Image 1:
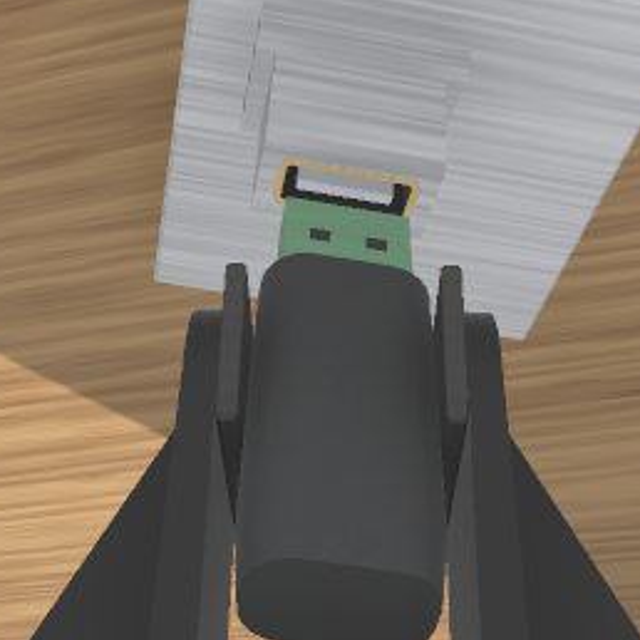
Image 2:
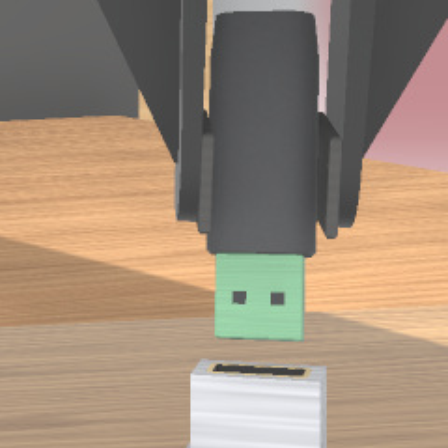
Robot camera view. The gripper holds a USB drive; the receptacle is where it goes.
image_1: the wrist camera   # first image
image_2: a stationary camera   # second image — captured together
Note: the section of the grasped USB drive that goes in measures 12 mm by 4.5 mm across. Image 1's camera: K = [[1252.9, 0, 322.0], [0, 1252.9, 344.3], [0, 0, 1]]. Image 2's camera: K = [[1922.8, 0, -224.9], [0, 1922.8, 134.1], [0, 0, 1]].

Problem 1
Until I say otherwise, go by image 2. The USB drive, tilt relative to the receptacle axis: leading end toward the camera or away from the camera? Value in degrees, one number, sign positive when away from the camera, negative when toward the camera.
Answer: -15
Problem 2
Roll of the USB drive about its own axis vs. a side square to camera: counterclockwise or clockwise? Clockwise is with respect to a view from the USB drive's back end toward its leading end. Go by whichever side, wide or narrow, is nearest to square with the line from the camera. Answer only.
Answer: clockwise
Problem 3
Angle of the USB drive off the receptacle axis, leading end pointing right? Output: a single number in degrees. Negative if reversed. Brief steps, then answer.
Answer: Leading end at [259, 339]
30 mm back along its center line: [263, 129]
If it were straight, that would be at [259, 128]
The difference has a component of 3.4 px right
At about 7.29 px/mm, that's 3.4 / 7.29 = 0.5 mm
Its back end leans asin(0.5 / 30) = 1° that way, so its leading end points left
Final answer: -1
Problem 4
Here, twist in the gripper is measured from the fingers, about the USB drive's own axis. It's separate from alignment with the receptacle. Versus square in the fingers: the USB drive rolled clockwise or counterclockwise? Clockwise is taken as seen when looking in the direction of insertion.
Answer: clockwise
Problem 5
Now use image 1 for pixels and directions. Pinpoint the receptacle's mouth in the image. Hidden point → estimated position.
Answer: [345, 192]
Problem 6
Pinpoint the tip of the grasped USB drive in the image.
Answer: [344, 224]
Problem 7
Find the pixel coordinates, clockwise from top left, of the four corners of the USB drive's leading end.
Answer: [286, 195], [410, 216], [399, 253], [278, 233]
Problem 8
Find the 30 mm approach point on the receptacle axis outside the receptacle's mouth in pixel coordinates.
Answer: [330, 453]
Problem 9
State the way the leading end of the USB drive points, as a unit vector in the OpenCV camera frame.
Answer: [0.02, -0.64, 0.77]
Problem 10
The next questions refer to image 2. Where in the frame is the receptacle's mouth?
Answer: [258, 370]
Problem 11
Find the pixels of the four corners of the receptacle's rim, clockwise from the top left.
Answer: [216, 364], [306, 369], [302, 376], [211, 371]
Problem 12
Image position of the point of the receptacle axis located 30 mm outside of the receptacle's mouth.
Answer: [259, 159]
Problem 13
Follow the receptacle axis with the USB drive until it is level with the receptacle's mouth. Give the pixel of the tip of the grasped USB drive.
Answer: [259, 370]
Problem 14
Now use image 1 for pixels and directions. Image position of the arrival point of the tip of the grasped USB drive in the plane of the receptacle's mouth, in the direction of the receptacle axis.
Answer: [346, 191]
